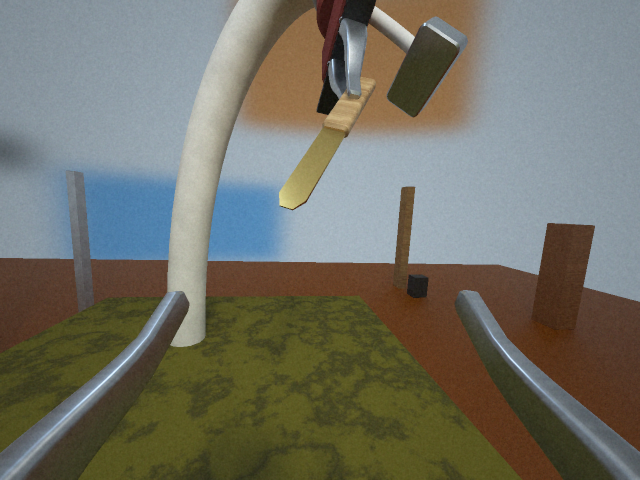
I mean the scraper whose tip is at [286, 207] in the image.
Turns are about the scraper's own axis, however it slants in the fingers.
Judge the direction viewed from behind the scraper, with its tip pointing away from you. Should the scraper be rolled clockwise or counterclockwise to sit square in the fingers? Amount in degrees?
counterclockwise, 16.9°
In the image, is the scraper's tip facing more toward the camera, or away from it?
toward
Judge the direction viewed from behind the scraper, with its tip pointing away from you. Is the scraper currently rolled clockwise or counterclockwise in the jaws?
clockwise
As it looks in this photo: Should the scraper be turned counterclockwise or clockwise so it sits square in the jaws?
clockwise
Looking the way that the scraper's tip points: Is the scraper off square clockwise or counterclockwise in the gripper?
clockwise
